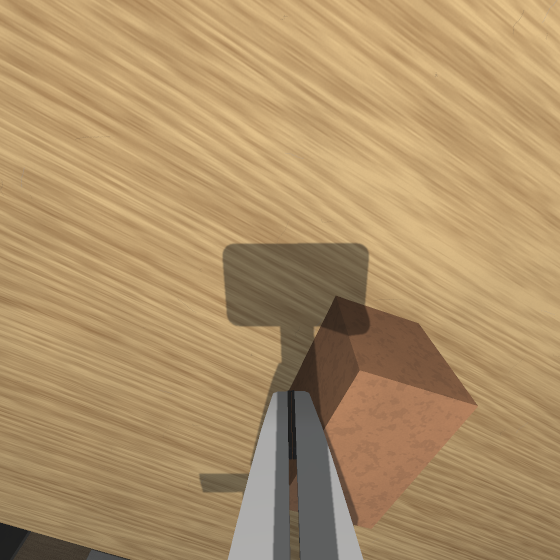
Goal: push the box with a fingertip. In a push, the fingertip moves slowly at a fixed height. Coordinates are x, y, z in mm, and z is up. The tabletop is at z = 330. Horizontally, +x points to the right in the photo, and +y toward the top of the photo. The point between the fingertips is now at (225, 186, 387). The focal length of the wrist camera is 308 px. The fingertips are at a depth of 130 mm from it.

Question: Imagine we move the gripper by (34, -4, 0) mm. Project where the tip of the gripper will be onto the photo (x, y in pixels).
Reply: (370, 403)

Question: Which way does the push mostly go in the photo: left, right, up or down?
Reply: right

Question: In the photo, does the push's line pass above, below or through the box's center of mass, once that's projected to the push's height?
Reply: Above it

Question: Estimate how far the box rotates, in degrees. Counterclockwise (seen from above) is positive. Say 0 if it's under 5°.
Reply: -22

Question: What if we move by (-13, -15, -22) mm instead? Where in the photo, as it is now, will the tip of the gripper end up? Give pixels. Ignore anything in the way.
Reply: (264, 385)

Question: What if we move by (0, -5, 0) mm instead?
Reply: (290, 405)

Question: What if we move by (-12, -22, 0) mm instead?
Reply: (264, 432)

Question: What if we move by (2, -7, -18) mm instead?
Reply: (293, 379)

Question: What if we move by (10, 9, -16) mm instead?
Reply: (312, 355)

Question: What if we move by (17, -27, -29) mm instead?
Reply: (320, 392)

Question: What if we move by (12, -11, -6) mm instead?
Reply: (316, 405)
